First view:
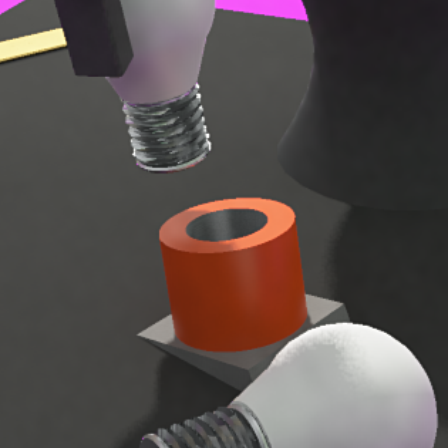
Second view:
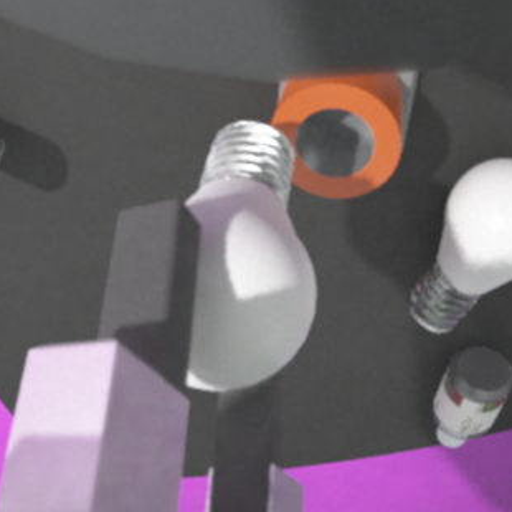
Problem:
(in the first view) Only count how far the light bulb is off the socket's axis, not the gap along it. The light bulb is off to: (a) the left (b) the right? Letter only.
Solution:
a

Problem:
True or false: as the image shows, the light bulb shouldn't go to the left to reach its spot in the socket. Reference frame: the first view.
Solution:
True

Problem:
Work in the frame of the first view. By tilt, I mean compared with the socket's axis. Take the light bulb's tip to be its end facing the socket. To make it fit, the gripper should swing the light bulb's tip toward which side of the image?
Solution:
Left

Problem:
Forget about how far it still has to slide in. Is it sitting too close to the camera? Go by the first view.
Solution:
No

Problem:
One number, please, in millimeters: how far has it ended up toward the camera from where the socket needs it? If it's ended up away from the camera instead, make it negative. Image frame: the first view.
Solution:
-13.1 mm

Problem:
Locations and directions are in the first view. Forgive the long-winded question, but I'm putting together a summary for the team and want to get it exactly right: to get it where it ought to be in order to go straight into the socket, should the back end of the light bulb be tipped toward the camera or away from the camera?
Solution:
Away

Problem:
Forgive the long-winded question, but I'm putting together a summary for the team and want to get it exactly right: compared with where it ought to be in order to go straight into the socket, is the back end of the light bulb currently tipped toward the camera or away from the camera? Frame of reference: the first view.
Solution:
Toward
